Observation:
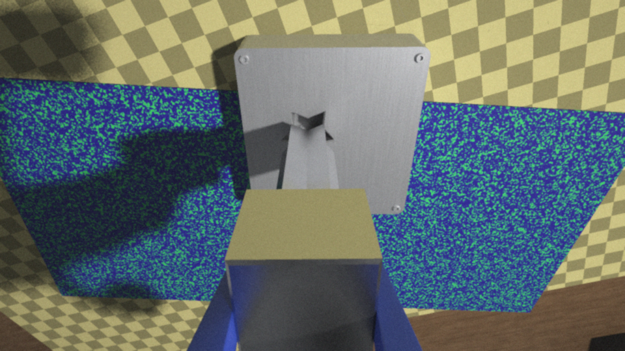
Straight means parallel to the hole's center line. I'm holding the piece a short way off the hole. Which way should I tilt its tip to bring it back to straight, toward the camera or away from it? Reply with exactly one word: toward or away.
toward
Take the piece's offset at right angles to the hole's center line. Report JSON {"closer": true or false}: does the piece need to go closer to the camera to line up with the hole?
{"closer": true}
